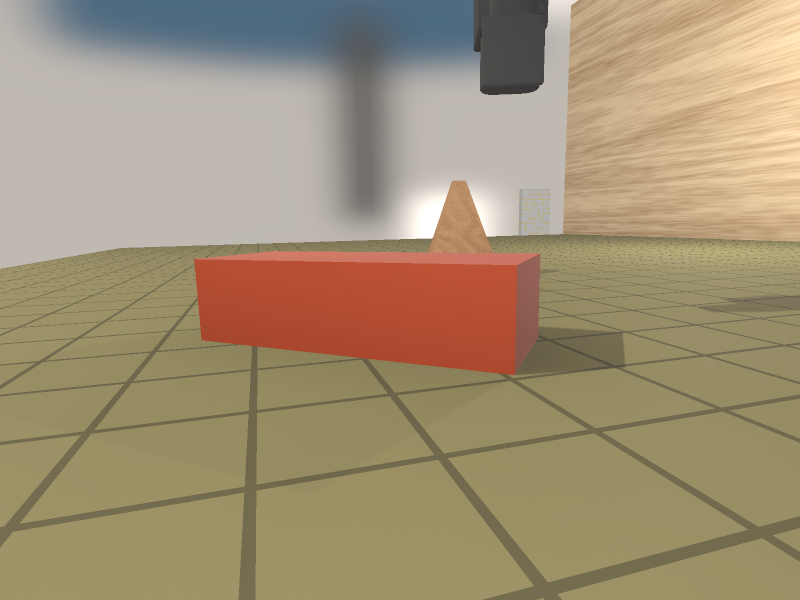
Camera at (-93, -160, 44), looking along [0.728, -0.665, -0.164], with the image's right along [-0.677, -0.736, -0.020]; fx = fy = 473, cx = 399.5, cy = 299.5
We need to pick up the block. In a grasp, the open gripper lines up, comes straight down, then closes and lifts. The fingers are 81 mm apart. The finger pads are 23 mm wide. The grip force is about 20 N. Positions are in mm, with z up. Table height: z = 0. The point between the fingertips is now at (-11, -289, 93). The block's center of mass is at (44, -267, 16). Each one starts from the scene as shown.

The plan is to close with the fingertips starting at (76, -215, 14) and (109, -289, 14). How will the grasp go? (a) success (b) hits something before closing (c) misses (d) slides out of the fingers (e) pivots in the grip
a

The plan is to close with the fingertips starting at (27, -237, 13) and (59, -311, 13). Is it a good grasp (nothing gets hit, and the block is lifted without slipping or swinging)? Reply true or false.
true

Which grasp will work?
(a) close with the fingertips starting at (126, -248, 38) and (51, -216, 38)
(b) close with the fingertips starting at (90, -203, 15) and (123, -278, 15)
(b)

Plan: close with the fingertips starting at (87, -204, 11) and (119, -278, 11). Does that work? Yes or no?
Yes

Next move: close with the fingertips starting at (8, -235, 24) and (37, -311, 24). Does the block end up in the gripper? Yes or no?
Yes

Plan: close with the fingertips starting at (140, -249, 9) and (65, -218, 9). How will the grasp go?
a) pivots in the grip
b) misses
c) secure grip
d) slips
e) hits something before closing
d

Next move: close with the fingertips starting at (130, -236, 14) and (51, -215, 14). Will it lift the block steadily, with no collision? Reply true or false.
false

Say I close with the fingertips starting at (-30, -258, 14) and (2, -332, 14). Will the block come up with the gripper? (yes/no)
yes
